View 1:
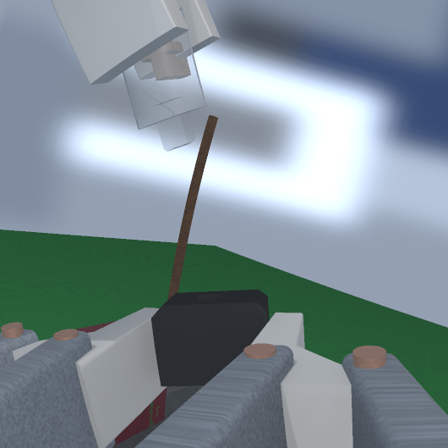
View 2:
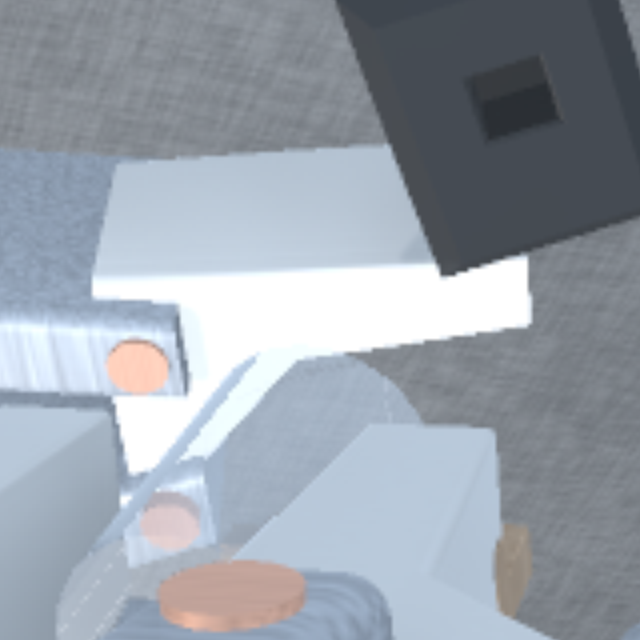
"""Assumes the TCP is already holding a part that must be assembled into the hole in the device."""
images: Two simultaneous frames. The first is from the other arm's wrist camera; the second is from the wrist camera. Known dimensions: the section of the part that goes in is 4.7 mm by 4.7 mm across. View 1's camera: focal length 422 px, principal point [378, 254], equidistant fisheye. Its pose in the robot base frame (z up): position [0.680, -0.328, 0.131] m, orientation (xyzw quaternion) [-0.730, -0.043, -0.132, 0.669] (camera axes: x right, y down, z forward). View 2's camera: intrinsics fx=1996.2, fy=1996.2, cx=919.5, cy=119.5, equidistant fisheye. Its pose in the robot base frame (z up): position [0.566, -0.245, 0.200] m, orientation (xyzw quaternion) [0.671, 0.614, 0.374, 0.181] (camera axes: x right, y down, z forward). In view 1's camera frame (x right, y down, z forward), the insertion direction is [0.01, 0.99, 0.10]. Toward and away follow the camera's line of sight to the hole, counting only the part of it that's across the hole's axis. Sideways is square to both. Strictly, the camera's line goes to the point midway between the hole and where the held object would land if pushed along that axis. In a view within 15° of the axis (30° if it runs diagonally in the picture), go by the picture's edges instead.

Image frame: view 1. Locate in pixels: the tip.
[181, 146]
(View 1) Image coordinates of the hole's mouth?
[206, 297]
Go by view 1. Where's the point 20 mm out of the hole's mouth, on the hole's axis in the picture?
[201, 200]
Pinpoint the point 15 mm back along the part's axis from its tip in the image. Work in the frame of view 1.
[158, 66]
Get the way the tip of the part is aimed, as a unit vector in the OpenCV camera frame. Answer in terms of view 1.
[0.20, 0.89, 0.42]
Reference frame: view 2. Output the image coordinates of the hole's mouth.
[514, 100]
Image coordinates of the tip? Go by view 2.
[351, 413]
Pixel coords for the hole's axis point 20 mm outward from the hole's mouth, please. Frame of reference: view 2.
[552, 272]
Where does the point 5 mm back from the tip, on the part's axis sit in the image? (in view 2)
[322, 458]
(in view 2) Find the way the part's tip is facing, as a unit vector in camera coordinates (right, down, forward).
[0.04, -0.32, 0.95]
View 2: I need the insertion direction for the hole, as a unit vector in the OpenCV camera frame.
[-0.28, -0.49, 0.82]
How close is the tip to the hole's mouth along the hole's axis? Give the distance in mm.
29 mm
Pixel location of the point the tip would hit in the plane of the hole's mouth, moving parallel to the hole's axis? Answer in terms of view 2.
[332, 133]
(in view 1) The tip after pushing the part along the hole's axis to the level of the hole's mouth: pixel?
[187, 310]
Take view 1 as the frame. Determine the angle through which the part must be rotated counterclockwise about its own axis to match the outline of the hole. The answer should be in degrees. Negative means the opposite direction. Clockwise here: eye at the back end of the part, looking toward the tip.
12
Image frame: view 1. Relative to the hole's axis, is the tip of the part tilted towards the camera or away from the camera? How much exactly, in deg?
Away, 13 degrees
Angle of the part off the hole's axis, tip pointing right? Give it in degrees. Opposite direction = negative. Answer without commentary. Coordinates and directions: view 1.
18
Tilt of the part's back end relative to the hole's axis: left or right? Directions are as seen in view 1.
Left
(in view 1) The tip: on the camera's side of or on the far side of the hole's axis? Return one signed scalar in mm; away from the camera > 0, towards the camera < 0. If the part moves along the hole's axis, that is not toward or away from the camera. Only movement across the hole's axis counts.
-11
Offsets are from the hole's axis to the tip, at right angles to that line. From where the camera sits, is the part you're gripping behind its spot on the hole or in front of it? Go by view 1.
In front
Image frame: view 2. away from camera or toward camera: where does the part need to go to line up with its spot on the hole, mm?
toward camera, 1 mm
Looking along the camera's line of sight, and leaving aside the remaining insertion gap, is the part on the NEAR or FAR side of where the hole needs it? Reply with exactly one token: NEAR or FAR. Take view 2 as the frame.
FAR
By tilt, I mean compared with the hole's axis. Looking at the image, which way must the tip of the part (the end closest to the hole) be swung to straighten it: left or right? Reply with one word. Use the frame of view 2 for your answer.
left
